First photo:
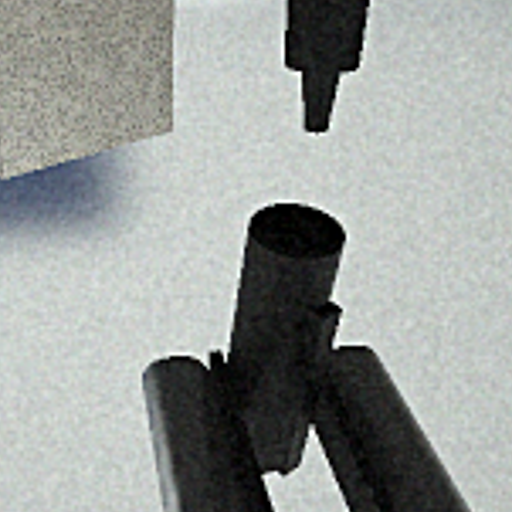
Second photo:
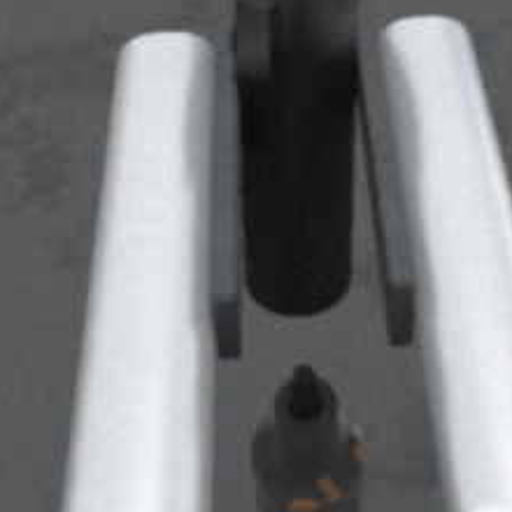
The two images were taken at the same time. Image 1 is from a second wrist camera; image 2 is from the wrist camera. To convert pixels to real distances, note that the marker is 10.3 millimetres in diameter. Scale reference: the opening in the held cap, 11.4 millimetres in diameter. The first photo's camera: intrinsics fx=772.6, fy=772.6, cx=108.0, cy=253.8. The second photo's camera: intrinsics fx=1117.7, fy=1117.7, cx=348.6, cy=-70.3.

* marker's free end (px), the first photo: (315, 129)
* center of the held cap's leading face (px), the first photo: (297, 228)
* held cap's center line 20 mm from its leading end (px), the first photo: (276, 328)
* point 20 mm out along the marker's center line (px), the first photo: (303, 263)
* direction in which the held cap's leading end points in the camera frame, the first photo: [0.02, -0.79, -0.61]
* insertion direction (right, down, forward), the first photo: [-0.03, -0.90, -0.44]
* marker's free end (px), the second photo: (304, 374)
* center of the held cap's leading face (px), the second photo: (298, 277)
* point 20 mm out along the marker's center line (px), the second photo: (300, 292)
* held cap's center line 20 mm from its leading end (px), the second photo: (297, 158)
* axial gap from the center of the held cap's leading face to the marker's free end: 16.5 mm
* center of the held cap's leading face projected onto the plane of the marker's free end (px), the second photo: (301, 344)
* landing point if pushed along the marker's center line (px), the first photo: (306, 120)
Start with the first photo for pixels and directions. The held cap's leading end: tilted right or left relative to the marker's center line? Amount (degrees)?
right, 5.5°
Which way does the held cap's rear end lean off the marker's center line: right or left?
left
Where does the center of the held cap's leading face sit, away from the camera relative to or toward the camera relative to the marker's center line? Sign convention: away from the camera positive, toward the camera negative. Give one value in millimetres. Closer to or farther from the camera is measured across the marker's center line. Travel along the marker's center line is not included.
4.3
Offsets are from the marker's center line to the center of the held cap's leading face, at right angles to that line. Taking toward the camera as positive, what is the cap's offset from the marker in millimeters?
-4.3 mm
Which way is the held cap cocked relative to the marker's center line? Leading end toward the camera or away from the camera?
toward
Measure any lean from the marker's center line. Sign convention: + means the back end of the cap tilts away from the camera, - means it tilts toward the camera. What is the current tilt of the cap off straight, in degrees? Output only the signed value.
+10.3
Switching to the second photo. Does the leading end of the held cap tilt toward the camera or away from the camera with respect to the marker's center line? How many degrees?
toward, 11.6°
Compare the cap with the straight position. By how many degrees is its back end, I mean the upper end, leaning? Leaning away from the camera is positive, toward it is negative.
+11.6°
